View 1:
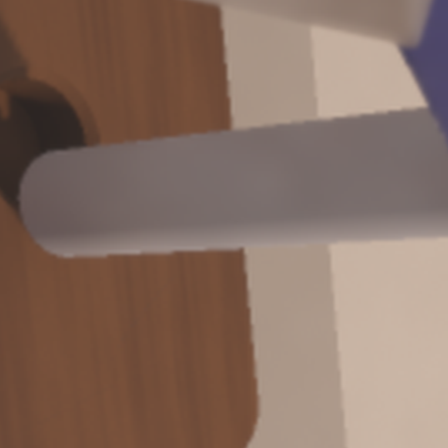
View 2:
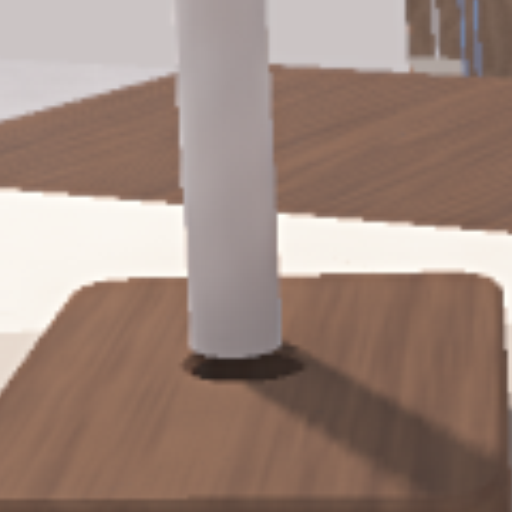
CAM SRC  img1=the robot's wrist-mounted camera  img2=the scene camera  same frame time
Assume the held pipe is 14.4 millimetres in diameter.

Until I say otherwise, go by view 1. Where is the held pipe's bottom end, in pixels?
(65, 204)
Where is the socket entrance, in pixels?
(39, 142)
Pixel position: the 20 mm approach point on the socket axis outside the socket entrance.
(138, 131)
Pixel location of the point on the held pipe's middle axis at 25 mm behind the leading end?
(187, 193)
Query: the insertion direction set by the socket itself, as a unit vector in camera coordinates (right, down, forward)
[-0.83, -0.04, 0.56]
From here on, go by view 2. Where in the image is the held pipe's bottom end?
(236, 343)
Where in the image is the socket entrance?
(247, 361)
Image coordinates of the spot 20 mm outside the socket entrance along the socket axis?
(239, 232)
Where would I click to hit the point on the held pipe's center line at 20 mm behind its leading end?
(230, 218)
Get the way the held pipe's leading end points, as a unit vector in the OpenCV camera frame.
[0.05, 0.99, 0.11]
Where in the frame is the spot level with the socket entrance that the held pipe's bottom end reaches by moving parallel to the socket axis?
(236, 345)
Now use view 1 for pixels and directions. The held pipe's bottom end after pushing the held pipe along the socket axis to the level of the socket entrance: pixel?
(63, 204)
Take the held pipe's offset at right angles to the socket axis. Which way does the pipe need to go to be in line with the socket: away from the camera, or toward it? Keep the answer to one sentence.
It needs to go toward the camera.
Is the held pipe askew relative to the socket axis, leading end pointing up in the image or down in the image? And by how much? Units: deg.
Down, 1°
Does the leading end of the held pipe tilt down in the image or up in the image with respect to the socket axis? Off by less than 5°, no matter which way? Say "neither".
neither
